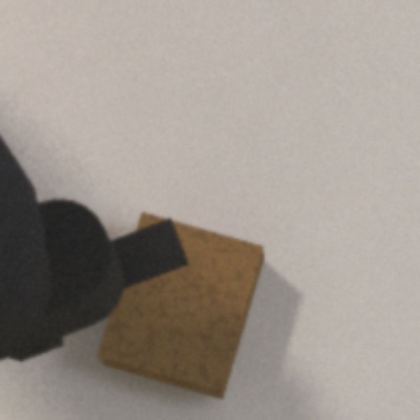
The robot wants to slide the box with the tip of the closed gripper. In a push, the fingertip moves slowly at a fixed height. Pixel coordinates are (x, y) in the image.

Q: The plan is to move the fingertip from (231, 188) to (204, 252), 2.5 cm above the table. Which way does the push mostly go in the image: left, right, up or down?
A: down

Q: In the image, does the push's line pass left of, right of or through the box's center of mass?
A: Through it

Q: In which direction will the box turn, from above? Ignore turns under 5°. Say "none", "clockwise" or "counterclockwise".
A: none
